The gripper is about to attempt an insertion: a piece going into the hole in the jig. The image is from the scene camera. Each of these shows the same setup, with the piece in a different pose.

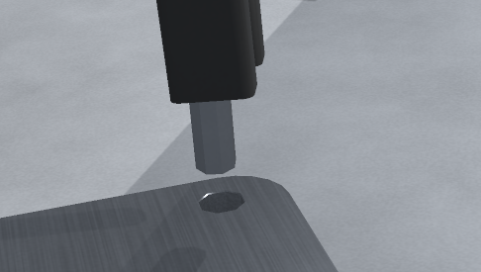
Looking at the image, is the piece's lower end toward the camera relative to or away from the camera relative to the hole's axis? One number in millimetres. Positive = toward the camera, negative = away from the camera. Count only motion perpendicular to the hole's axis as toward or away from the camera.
3
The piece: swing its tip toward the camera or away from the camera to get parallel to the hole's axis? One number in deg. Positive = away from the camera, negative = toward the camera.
-6
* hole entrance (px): (221,201)
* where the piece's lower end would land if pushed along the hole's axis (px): (220,209)
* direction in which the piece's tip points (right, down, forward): [0.09, 0.87, 0.49]
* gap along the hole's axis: 9 mm

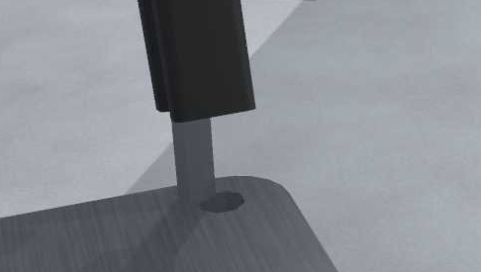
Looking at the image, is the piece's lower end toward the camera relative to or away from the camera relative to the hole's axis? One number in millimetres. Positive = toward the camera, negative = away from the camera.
-3
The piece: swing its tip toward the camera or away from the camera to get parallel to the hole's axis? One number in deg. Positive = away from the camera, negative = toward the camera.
-10
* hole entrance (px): (221,201)
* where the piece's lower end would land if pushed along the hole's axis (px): (197,196)
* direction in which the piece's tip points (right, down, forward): [0.06, 0.83, 0.55]
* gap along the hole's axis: 1 mm

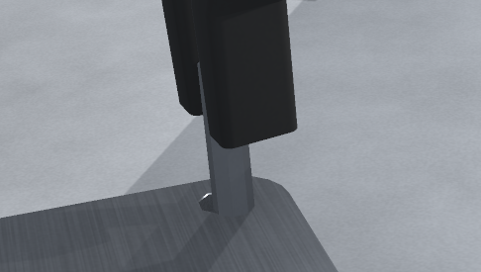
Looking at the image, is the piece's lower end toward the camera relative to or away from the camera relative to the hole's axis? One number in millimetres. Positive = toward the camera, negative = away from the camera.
3
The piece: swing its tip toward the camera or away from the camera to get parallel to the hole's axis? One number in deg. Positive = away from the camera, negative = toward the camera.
0
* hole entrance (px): (221,201)
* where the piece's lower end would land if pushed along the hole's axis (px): (234,207)
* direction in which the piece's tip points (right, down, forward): [0.10, 0.91, 0.39]
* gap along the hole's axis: 0 mm

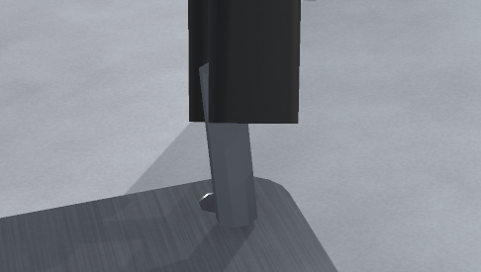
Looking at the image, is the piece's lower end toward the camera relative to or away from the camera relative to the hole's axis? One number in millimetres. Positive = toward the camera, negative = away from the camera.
9
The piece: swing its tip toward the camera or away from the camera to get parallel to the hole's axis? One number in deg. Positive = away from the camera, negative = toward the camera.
3
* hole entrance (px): (221,201)
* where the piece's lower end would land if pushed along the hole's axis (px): (237,222)
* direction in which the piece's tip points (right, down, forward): [0.11, 0.93, 0.35]
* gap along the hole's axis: 1 mm

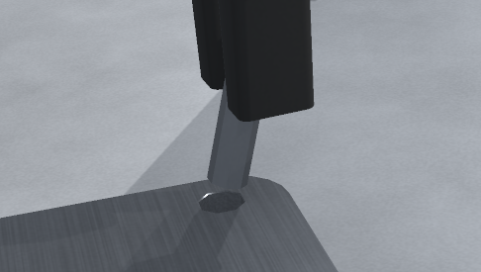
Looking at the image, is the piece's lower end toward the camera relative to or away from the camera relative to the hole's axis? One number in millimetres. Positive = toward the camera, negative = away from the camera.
-2
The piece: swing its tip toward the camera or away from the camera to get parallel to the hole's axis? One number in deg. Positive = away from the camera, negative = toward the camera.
4
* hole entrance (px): (221,201)
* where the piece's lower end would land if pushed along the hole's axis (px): (228,196)
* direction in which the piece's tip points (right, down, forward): [-0.16, 0.93, 0.32]
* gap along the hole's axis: 3 mm

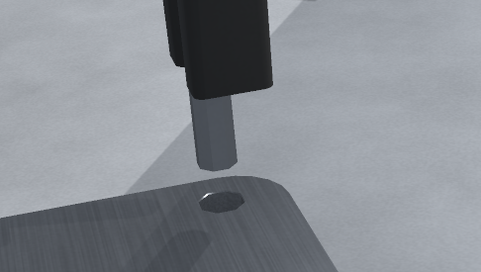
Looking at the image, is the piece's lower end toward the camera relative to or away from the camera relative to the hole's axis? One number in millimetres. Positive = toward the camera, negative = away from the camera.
0
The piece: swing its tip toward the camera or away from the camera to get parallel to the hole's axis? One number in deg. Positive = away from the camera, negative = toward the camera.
0
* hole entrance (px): (221,201)
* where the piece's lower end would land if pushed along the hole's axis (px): (221,201)
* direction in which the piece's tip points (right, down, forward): [0.10, 0.91, 0.39]
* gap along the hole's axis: 8 mm

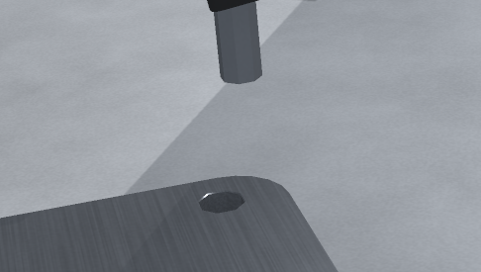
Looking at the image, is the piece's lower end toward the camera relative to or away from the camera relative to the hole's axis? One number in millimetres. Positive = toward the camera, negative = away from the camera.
-1
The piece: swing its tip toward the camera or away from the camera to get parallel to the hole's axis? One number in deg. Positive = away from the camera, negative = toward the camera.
0
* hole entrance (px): (221,201)
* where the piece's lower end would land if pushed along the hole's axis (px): (252,196)
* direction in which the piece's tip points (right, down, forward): [0.10, 0.91, 0.39]
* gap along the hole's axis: 24 mm

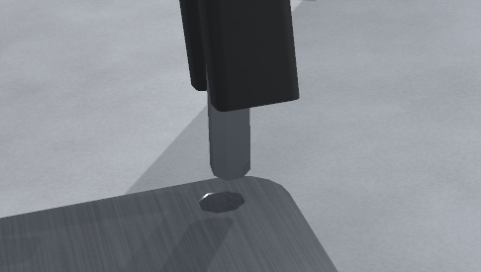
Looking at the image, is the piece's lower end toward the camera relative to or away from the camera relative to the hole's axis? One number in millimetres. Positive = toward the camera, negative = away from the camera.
-2
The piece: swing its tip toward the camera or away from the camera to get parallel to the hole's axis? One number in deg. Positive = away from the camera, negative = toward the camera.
-17
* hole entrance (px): (221,201)
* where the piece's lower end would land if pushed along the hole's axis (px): (233,195)
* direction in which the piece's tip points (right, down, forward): [0.04, 0.77, 0.64]
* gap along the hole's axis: 6 mm
